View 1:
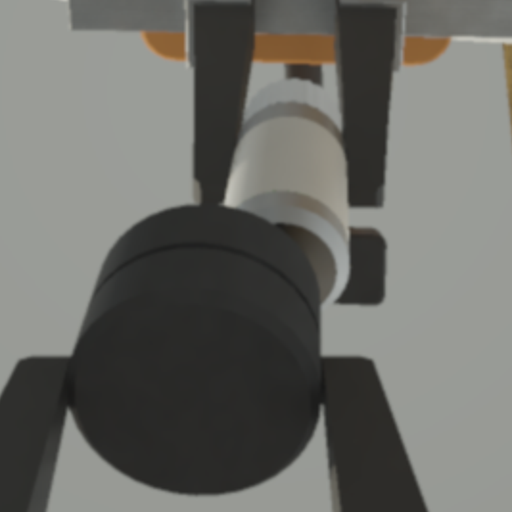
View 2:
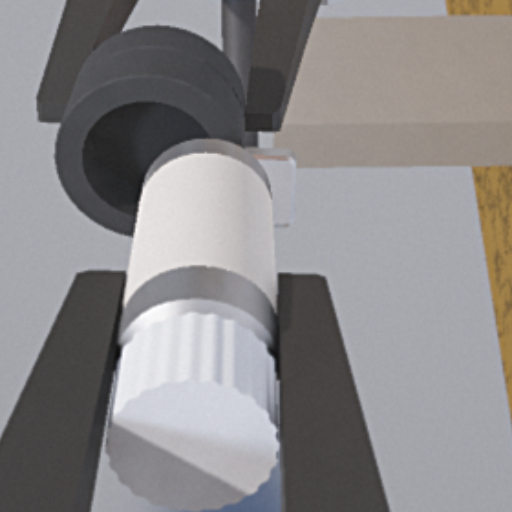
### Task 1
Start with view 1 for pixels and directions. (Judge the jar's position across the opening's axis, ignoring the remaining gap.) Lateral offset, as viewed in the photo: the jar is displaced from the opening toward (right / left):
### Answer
Right
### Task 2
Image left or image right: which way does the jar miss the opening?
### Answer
Image right
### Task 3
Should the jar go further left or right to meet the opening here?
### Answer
left
